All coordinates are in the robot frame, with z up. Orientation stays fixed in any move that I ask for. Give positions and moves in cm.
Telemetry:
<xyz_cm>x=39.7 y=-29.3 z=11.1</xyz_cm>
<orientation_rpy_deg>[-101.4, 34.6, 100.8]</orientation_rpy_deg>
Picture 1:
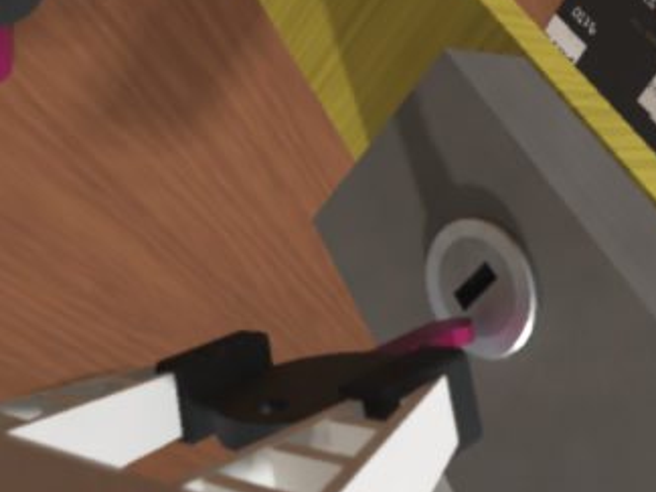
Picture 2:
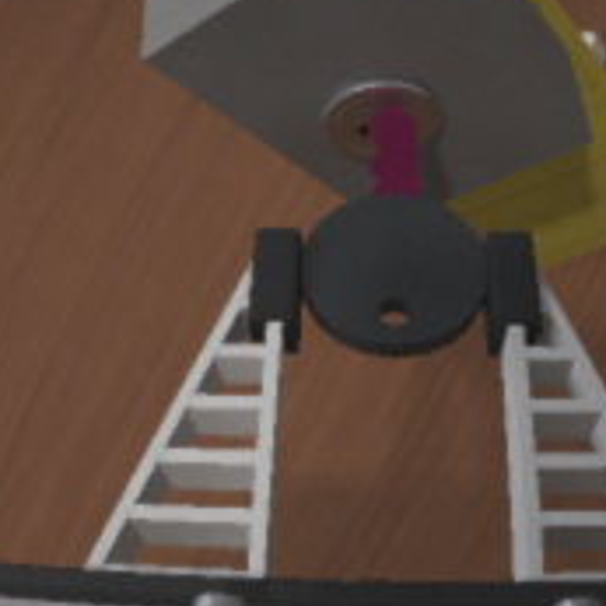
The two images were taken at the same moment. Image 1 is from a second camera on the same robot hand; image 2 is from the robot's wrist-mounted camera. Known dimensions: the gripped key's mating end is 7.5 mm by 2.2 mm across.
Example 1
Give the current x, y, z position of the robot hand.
x=39.7 y=-29.3 z=11.1
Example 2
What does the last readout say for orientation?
[-101.4, 34.6, 100.8]
